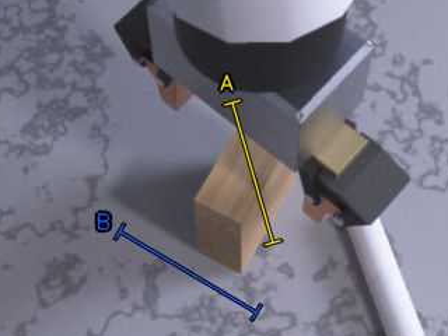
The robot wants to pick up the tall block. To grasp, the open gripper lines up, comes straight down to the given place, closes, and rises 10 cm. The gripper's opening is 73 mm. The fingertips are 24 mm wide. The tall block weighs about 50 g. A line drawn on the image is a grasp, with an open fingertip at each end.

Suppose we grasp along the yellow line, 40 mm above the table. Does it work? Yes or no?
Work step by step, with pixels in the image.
Open fingertips: (232, 102) and (272, 242)
Way in: clear.
The fingers overlap it by 23 mm from their tips.
Width at the pads: 47 mm
Once gripped, the pads press on it head-on.
Weight: about 50 g
Center of mass: (248, 188), 4 mm horizontally from the middle of where it's gripped
The pads can hold that.
Answer: Yes
